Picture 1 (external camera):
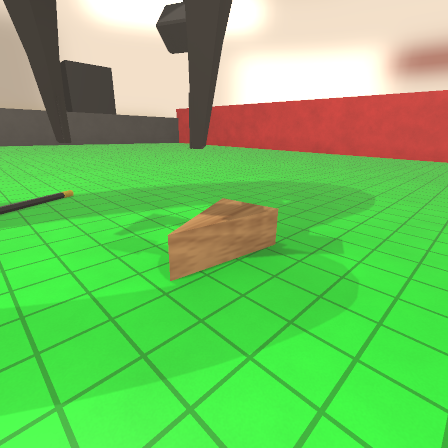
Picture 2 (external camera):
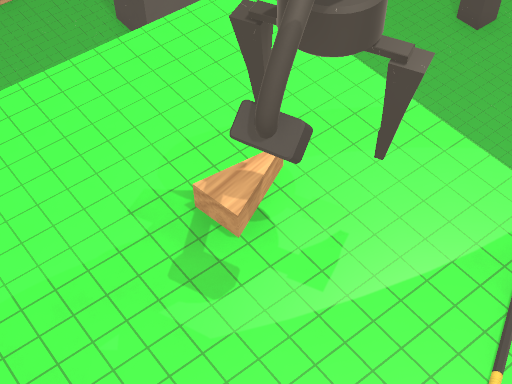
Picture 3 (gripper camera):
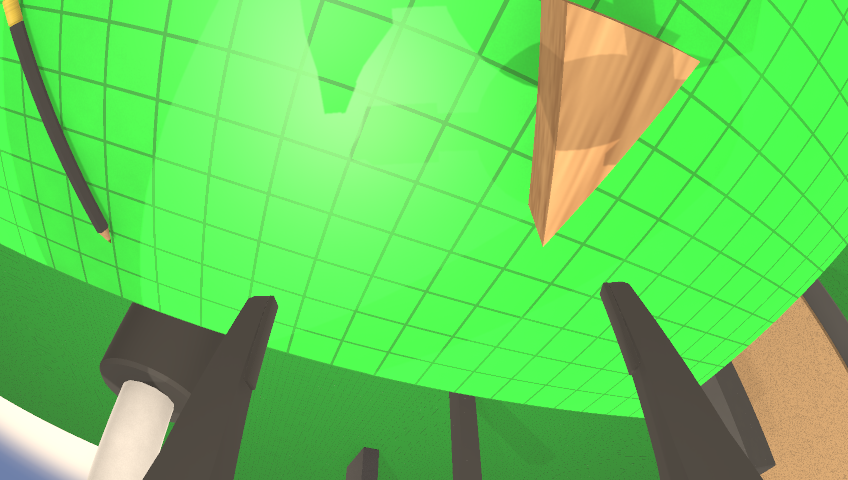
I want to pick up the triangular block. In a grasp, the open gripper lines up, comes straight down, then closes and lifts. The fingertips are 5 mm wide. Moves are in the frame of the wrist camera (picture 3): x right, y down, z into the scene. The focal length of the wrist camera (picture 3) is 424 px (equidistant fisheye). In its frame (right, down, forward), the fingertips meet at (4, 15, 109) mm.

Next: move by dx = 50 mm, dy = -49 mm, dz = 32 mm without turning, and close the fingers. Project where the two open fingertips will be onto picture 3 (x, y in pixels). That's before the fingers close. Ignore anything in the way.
(454, 143) and (680, 145)

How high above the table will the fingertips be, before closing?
15 mm

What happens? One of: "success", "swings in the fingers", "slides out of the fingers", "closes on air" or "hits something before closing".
success

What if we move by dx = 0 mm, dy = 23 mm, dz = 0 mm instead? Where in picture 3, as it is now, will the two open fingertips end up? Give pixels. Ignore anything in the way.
(281, 381) and (596, 369)

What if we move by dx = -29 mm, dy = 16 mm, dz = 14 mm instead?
(212, 339) and (488, 338)

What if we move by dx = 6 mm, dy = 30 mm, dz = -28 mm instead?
(270, 449) and (660, 428)

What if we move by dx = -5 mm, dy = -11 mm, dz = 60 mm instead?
(315, 253) and (530, 244)
